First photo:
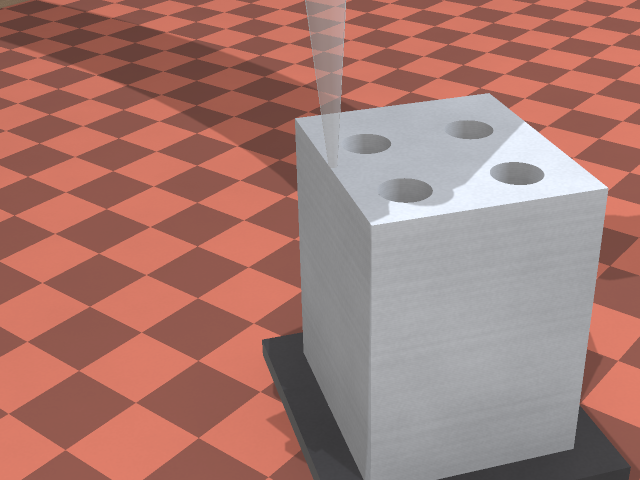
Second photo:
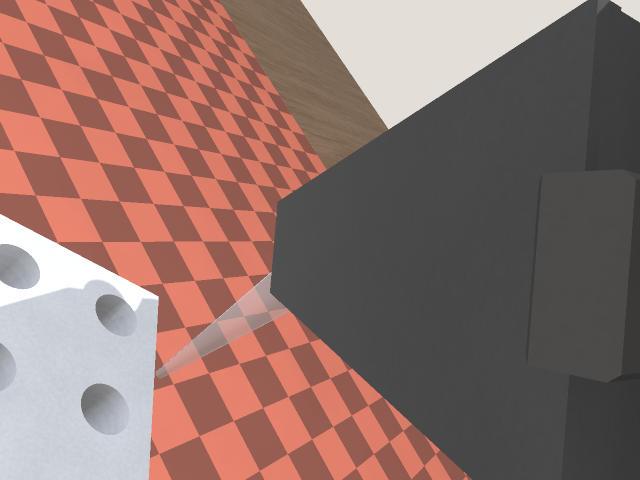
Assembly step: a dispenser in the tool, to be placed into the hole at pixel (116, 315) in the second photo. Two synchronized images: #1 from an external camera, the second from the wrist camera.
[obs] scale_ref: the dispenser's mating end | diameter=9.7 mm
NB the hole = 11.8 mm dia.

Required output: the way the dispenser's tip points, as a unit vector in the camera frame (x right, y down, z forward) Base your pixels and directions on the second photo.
[-0.75, 0.52, 0.41]

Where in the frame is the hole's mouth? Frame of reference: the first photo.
[404, 190]

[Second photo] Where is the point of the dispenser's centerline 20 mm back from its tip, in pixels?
[216, 335]

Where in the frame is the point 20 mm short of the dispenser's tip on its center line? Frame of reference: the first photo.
[329, 78]

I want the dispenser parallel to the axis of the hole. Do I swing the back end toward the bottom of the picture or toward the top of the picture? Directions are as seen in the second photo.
up

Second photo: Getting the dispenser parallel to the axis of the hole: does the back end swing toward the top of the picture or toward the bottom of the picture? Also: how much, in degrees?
2.3° up

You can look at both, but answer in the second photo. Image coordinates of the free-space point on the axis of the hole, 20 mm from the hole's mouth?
[170, 269]

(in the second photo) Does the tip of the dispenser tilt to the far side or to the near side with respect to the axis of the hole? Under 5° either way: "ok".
ok

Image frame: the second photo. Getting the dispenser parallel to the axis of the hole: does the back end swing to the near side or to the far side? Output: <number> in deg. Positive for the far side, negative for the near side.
2.3

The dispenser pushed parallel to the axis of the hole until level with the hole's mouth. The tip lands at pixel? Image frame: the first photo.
[333, 172]

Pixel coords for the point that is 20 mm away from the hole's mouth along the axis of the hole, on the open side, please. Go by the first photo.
[406, 101]

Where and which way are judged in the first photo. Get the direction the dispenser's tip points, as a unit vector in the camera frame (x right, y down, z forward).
[0.05, 0.90, 0.44]

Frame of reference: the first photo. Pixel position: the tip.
[333, 166]

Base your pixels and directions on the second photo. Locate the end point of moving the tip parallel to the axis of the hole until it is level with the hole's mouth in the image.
[154, 377]

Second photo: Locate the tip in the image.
[159, 374]

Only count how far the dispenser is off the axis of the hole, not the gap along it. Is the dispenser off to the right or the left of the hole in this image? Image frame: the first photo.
The left

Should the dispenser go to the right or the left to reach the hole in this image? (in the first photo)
The right
